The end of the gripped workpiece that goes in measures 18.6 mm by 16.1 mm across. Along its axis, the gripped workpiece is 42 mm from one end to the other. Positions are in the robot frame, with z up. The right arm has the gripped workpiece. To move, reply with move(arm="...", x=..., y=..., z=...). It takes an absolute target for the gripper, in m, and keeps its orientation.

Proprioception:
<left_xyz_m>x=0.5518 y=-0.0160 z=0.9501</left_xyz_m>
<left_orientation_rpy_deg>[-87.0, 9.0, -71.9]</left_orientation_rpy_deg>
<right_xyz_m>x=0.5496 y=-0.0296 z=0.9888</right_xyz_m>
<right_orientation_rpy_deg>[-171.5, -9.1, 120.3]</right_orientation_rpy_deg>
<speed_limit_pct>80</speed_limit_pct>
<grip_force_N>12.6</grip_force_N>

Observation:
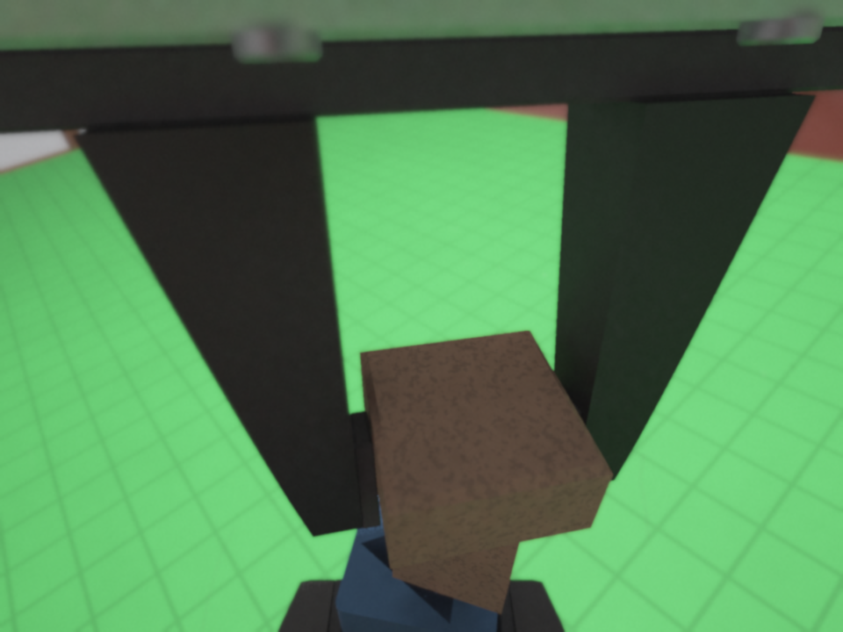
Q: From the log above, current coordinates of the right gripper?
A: x=0.5496 y=-0.0296 z=0.9888
